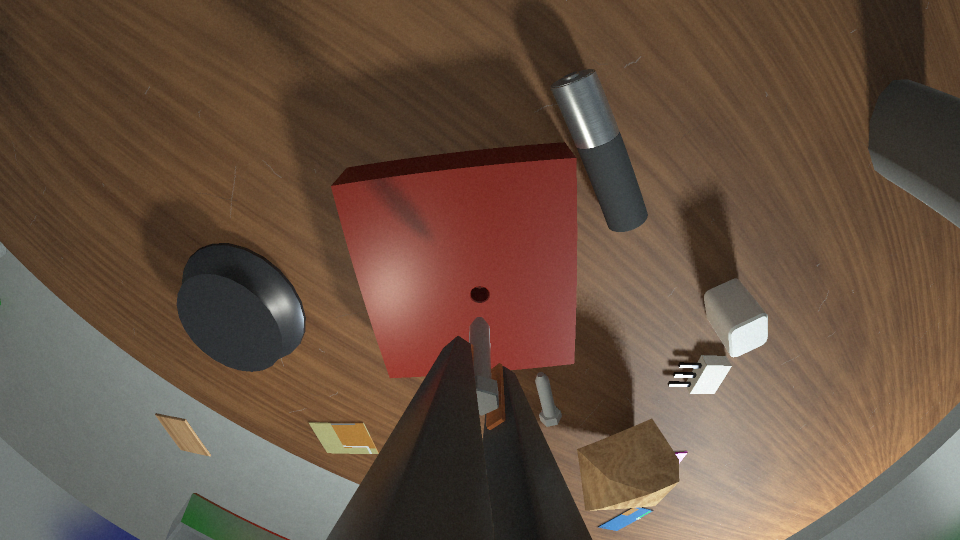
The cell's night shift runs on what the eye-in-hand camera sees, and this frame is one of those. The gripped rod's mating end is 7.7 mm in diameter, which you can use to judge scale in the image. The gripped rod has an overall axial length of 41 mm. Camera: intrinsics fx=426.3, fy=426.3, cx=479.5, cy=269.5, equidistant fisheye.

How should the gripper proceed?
It's lined up and straight, so push it straight in.

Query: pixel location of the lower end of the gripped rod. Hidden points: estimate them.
(479, 320)

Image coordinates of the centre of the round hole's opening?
(479, 294)

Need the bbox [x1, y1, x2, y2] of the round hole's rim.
[470, 286, 489, 302]

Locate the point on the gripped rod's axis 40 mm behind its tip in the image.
(479, 400)

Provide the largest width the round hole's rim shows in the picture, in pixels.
19 px

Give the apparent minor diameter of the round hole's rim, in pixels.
15 px

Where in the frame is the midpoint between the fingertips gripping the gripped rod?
(480, 359)

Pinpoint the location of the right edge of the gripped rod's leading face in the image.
(484, 320)

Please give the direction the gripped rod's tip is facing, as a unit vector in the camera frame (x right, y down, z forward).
[0.00, -0.53, 0.85]

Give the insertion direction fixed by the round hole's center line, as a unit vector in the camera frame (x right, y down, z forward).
[0.00, -0.53, 0.85]

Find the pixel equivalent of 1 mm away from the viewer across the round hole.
2.0

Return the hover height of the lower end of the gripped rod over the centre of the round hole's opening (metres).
0.0176 m

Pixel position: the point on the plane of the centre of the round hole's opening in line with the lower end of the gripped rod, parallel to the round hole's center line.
(479, 294)

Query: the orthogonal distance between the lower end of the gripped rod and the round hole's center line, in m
0.0001 m
